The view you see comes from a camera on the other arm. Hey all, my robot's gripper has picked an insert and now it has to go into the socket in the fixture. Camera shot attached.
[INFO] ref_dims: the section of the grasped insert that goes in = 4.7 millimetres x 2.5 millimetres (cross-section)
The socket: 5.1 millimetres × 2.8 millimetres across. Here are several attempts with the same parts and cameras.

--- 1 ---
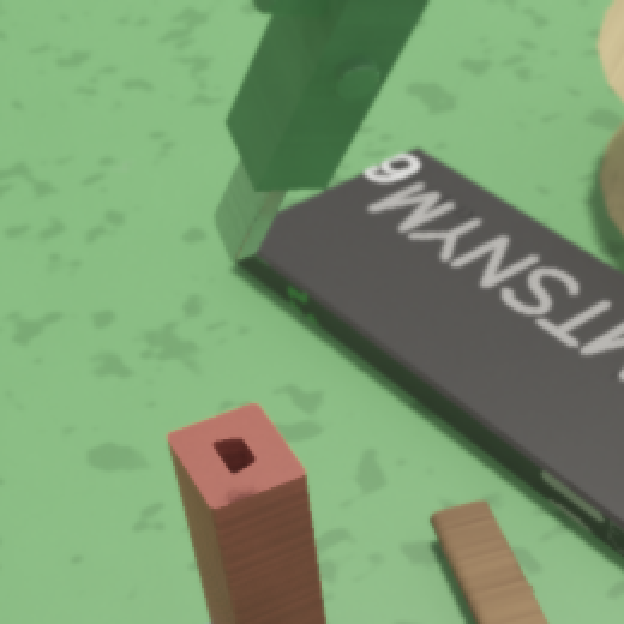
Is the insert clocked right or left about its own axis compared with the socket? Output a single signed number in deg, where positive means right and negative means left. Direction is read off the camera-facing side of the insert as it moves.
-1
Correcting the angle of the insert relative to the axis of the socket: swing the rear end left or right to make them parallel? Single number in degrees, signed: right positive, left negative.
-23
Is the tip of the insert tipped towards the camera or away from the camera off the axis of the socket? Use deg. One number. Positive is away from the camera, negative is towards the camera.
+20
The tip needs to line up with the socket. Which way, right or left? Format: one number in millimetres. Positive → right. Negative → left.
-3
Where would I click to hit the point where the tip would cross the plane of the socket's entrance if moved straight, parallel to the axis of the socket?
[266, 442]

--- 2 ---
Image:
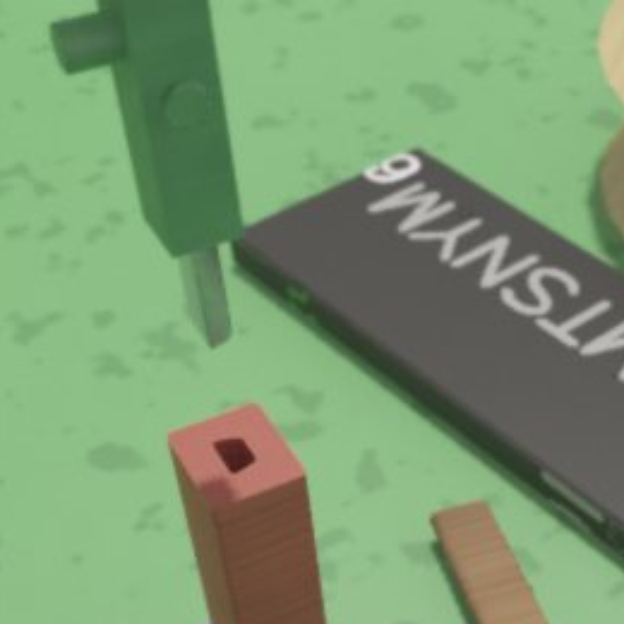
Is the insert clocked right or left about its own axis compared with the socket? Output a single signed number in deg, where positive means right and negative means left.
0
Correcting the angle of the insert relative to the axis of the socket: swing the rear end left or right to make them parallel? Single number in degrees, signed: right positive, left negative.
0
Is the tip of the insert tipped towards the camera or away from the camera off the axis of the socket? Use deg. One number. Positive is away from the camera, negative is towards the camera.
0
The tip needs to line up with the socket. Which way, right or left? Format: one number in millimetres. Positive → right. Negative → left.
0
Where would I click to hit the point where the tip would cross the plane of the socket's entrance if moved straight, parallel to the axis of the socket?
[235, 453]

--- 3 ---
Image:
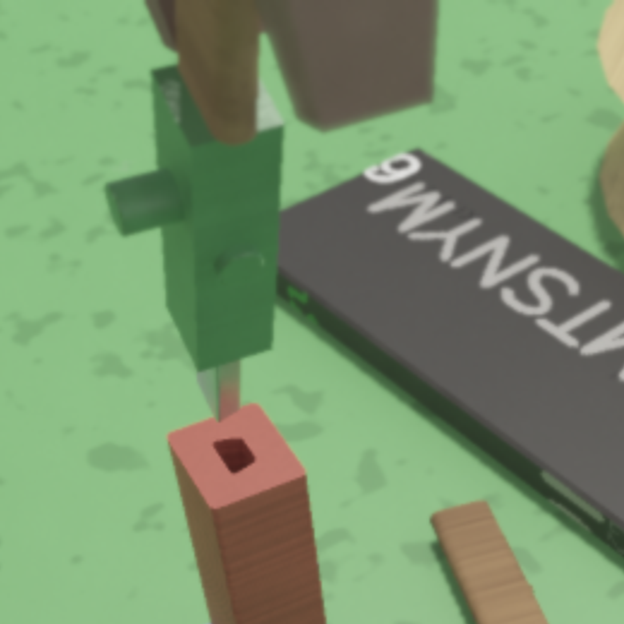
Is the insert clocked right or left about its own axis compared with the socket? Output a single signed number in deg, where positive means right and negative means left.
-2
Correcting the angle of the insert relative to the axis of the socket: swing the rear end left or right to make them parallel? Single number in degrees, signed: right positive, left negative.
-5
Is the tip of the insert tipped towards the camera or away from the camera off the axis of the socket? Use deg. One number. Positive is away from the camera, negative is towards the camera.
+19
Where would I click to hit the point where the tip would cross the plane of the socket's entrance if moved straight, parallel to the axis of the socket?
[238, 496]

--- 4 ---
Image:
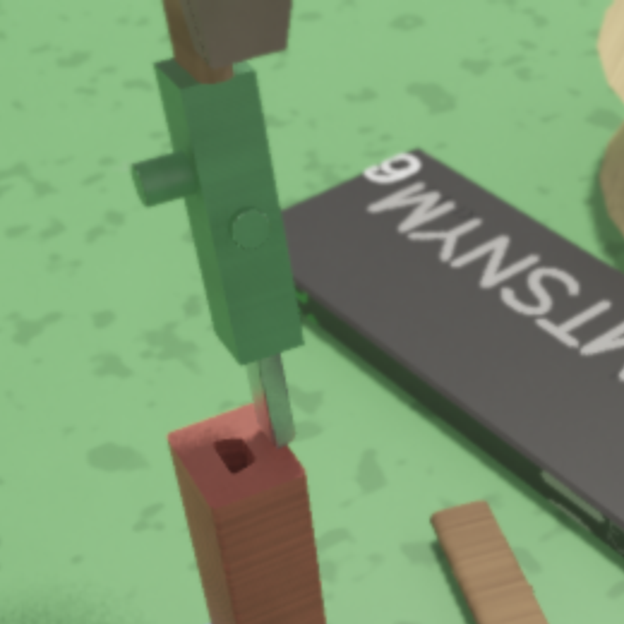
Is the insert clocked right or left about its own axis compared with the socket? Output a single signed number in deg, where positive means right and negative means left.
-1
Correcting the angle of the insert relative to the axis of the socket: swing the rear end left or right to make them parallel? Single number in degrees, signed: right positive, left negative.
+2
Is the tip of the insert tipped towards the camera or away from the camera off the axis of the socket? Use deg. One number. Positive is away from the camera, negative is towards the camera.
-7
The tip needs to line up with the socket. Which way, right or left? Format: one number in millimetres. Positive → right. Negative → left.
-4
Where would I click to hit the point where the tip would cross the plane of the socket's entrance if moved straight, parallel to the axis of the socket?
[279, 439]

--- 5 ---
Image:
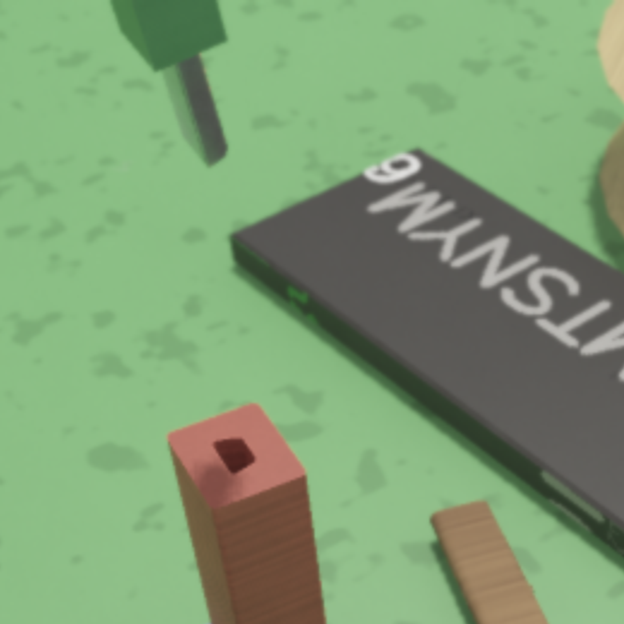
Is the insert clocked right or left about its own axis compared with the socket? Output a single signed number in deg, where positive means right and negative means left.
+2
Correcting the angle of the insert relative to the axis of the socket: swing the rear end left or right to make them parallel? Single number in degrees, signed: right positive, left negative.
+6
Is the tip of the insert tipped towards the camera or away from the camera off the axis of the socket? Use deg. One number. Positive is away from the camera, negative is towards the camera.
+7
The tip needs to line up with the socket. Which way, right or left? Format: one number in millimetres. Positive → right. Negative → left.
-2
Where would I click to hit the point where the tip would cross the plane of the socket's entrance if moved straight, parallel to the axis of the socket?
[251, 403]
